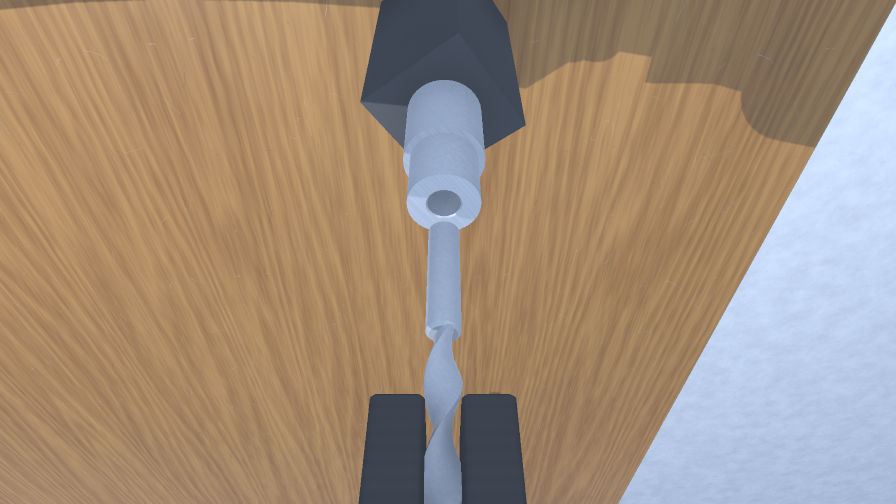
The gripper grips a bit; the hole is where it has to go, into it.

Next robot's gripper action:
It's lined up and straight, so slide it straight in.
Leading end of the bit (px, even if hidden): (443, 230)
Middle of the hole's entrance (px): (444, 204)
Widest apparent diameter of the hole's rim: 34 px
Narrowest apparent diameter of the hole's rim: 26 px
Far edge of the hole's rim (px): (443, 217)
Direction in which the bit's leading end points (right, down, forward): [0.00, -0.70, 0.71]
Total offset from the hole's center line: 0 mm
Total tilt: 0°
